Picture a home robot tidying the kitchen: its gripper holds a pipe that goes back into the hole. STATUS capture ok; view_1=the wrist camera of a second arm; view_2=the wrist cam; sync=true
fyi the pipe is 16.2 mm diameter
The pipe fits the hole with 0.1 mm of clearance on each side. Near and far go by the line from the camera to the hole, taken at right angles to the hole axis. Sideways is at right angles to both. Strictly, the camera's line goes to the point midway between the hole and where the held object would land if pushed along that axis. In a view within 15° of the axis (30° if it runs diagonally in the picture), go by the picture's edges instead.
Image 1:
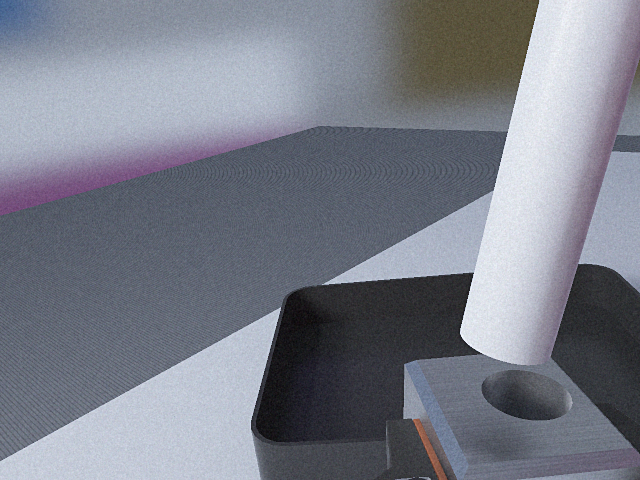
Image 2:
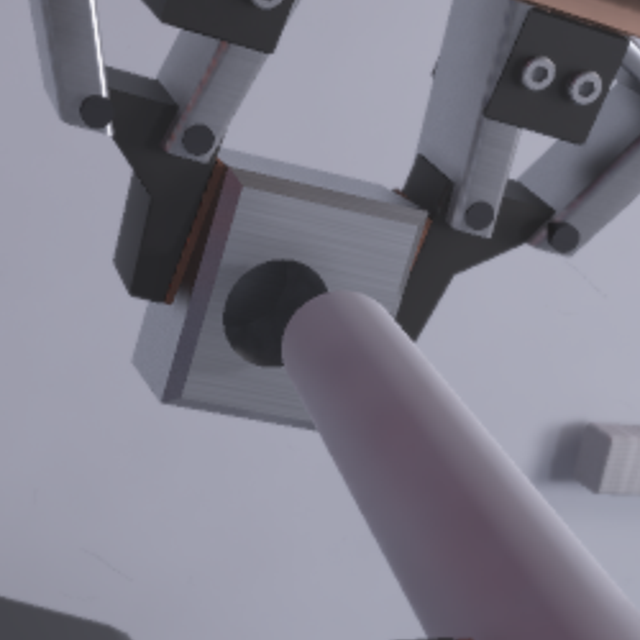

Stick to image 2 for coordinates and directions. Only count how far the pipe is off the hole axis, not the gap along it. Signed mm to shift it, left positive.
5.0 mm

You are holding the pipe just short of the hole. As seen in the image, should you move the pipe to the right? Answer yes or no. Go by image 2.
No

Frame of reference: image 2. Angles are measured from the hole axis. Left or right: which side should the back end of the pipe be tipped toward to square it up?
Right

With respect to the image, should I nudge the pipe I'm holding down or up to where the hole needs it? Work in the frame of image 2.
up

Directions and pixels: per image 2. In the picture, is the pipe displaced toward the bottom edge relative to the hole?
Yes

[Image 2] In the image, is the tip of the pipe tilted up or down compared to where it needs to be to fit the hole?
down

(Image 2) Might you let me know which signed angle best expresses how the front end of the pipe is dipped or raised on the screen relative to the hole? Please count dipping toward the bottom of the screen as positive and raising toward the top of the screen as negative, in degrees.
+2°
